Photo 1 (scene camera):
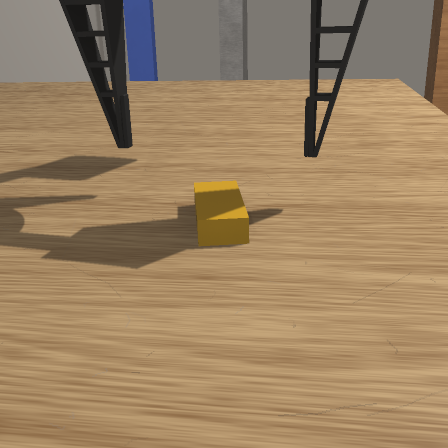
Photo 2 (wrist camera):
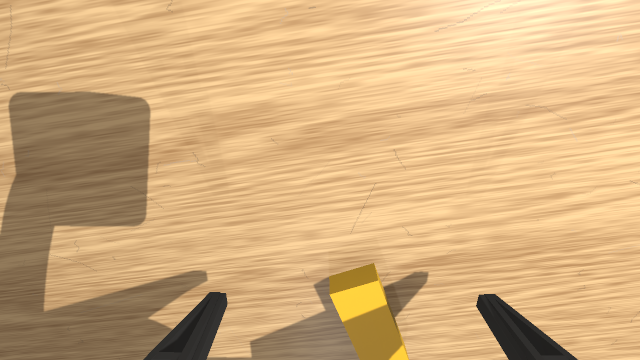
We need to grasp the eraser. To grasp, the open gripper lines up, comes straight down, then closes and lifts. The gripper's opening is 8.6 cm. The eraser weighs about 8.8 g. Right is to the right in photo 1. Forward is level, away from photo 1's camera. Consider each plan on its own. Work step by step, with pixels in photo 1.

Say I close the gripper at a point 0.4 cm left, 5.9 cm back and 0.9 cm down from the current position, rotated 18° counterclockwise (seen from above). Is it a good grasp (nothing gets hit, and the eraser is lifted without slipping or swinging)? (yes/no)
Open fingertips: (88, 216) and (315, 208)
Their height above the table: 1.5 cm
Way in: clear.
Between the pads: nothing. They close 0.4 cm short of it.
Answer: no

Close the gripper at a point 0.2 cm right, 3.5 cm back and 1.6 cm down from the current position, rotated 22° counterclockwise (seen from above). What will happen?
Open fingertips: (115, 213) and (316, 201)
Their height above the table: 0.8 cm
Way in: clear.
The fingers overlap it by 0.3 cm from their tips.
Width at the pads: 1.9 cm
Once gripped, the pads press on it head-on.
Weight: about 8.8 g
Center of mass: (219, 210), 0.3 cm horizontally from the middle of where it's gripped
The pads can hold that.
Answer: It's held firmly, and lifts cleanly.

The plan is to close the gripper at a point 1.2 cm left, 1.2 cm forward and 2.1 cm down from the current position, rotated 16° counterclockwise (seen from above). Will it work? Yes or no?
Open fingertips: (107, 189) and (277, 185)
Their height above the table: 0.3 cm
Way in: clear.
Between the pads: nothing. They close 1.5 cm to the side of it.
Answer: No

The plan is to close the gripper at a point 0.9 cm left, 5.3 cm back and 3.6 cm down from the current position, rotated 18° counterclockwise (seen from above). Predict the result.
Open fingertips: (85, 272) and (296, 264)
Their height above the table: -1.2 cm
Way in: a finger hits the table at (301, 241).
Answer: A finger hits the table on the way in.

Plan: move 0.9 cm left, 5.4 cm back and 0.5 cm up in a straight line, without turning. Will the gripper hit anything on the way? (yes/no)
Path of the gripper's tip: (213, 151) to (188, 173)
Height above the table: 2.4 cm to 2.9 cm
Nothing is in the way.
Answer: no
